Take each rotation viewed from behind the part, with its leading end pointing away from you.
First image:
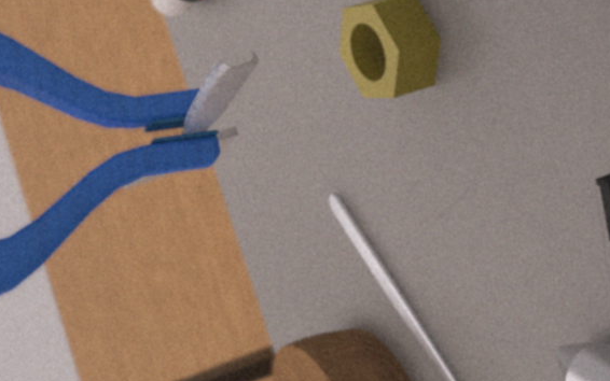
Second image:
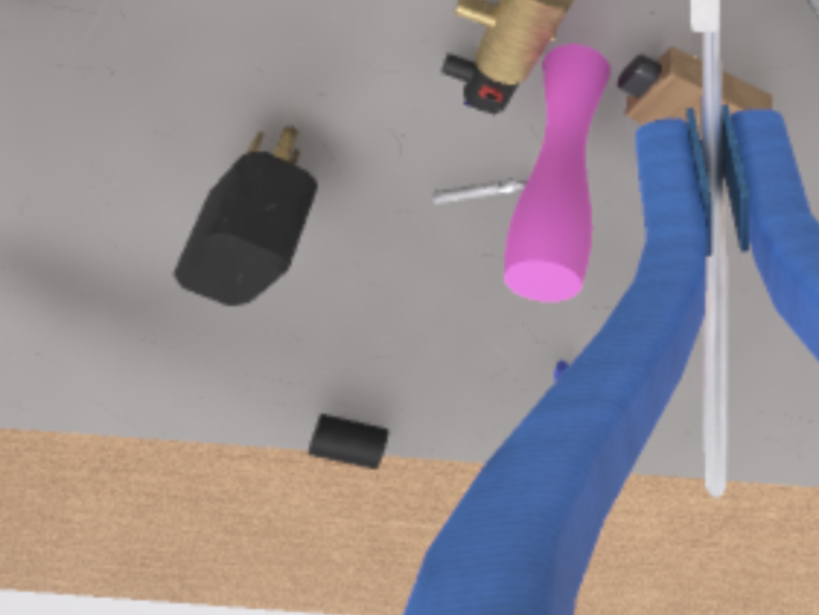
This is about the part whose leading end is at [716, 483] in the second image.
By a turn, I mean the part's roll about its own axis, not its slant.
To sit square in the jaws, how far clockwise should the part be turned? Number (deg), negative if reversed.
-10
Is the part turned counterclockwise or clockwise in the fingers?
Clockwise
